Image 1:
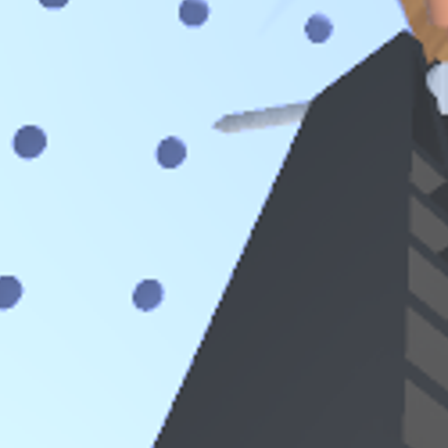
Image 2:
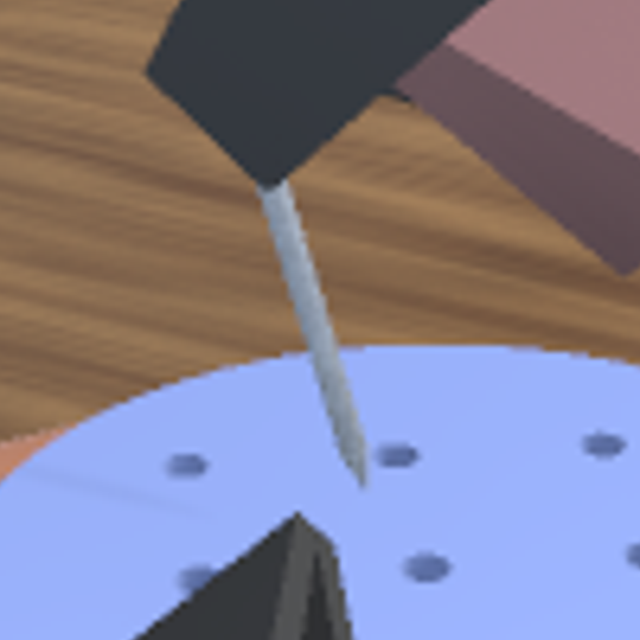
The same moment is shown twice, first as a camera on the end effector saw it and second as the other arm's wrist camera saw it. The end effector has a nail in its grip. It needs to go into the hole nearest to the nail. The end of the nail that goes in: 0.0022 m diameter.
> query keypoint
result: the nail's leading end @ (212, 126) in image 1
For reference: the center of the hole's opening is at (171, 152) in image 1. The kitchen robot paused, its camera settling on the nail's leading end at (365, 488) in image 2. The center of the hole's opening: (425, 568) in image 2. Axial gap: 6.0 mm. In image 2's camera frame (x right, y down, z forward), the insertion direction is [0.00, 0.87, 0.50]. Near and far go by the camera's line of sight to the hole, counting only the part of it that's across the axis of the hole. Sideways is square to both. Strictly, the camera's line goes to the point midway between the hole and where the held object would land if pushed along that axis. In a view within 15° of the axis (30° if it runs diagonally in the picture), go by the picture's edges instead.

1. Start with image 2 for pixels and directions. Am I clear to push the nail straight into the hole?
Not yet. Tilt the nail's tail end 16° to the right and 5° toward the viewer, pivoting on its tip. Shift the nail 5 mm to the right and 2 mm toward the viewer. Then guide it straight in.
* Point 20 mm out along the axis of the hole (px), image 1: (234, 188)
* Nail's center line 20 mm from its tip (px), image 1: (309, 111)
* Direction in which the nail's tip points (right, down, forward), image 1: [-0.60, 0.20, 0.77]
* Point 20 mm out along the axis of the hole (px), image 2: (432, 340)
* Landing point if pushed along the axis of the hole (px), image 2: (364, 554)
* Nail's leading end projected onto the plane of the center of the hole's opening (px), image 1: (194, 118)
